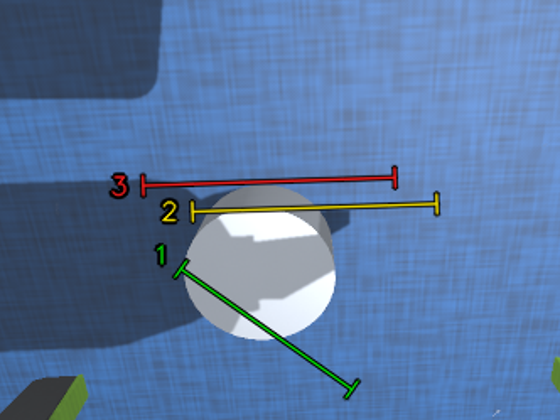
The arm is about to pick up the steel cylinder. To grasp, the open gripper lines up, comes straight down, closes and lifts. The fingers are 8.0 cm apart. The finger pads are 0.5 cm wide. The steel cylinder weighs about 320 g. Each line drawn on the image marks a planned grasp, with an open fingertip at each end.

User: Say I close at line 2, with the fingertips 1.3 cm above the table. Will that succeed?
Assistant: No.
